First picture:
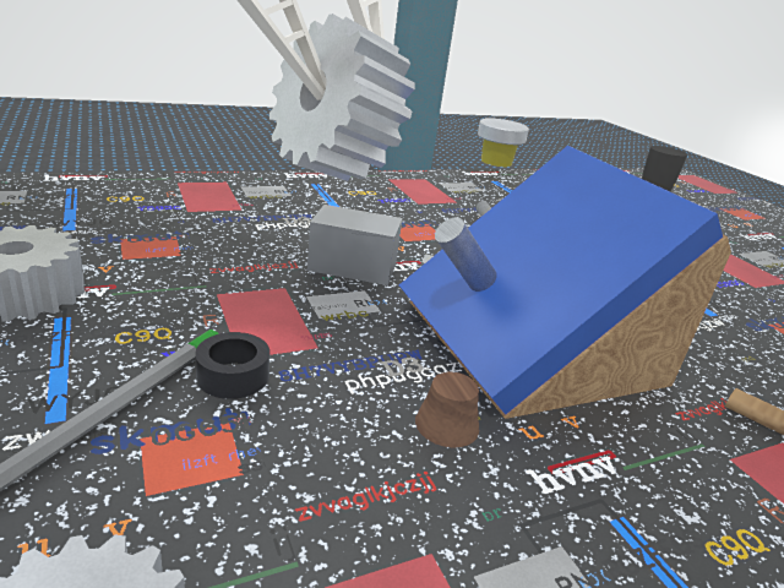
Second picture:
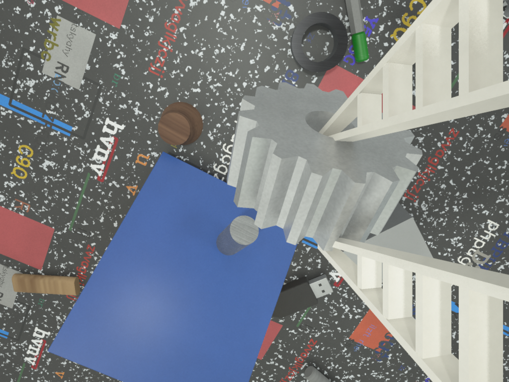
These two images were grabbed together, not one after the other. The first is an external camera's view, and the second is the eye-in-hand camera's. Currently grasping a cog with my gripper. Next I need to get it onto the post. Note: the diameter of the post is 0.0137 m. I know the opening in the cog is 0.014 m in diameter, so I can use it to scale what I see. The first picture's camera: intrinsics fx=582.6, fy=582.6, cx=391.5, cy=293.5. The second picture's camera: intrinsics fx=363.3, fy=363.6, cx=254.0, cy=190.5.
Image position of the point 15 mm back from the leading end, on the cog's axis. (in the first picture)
[330, 98]
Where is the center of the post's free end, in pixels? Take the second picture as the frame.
[244, 230]
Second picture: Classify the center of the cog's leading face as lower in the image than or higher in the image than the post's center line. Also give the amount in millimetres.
0.3 mm higher
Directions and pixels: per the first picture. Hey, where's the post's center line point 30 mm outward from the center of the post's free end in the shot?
[414, 177]
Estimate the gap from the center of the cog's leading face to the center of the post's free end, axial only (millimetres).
62.2
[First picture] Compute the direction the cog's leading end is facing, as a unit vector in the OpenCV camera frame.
[0.70, 0.11, 0.71]
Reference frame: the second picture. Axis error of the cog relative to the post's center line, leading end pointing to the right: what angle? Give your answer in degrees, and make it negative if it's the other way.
+3
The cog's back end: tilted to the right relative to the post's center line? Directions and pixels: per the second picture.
no
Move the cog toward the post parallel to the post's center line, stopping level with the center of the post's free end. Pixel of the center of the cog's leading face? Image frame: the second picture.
[251, 229]
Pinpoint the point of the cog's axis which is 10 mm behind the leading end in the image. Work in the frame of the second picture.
[316, 161]
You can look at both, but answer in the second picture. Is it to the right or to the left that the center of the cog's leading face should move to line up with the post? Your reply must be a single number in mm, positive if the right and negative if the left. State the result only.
-3.5
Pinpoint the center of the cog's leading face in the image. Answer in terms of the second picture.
[307, 188]
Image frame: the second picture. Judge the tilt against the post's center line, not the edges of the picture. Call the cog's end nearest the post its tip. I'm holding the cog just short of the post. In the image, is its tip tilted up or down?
Down
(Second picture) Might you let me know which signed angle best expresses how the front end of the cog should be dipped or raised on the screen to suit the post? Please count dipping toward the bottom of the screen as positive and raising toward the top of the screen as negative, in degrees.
-31°
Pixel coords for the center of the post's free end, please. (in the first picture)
[449, 229]
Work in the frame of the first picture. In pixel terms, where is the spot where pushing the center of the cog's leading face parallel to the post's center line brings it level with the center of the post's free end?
[442, 229]
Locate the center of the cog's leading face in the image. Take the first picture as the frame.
[362, 112]
